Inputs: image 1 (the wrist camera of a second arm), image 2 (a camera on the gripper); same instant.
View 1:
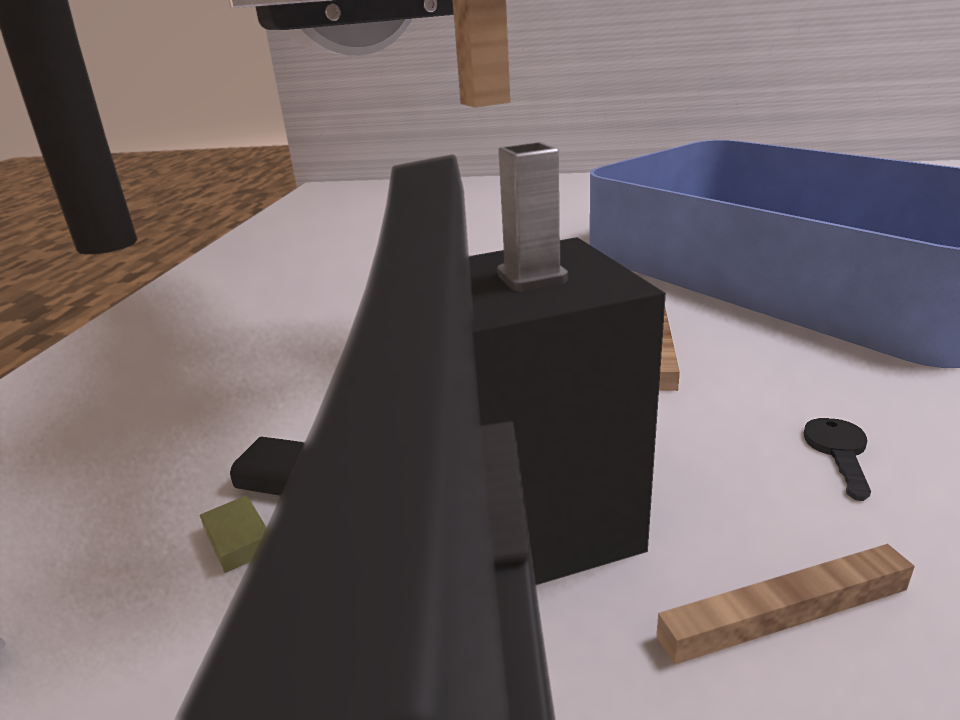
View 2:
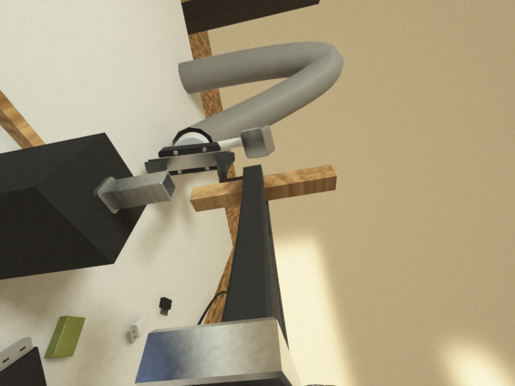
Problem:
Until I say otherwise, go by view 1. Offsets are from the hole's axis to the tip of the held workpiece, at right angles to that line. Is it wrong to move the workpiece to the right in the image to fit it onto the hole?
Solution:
No

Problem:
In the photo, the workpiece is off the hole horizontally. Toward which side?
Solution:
The left side
